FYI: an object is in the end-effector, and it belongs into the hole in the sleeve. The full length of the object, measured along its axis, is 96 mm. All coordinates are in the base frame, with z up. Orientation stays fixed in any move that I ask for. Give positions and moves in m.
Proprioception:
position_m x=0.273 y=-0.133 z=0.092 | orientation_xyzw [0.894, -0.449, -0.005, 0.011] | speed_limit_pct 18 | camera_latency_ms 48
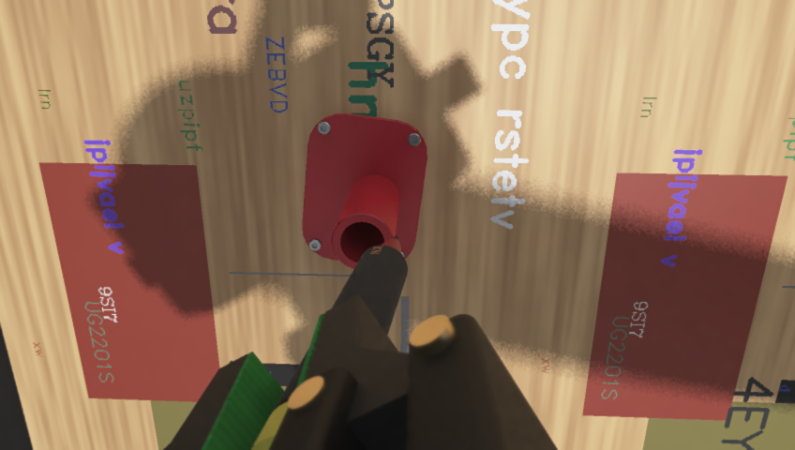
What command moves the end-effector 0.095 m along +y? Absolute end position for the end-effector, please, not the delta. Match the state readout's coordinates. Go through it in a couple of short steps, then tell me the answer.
Now at x=0.273 y=-0.133 z=0.092
Move by x=0.000 y=0.095 z=0.000
x: 0.273 + 0.000 = 0.273
y: -0.133 + 0.095 = -0.038
z: 0.092 + 0.000 = 0.092
Answer: x=0.273 y=-0.038 z=0.092
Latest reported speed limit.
18%
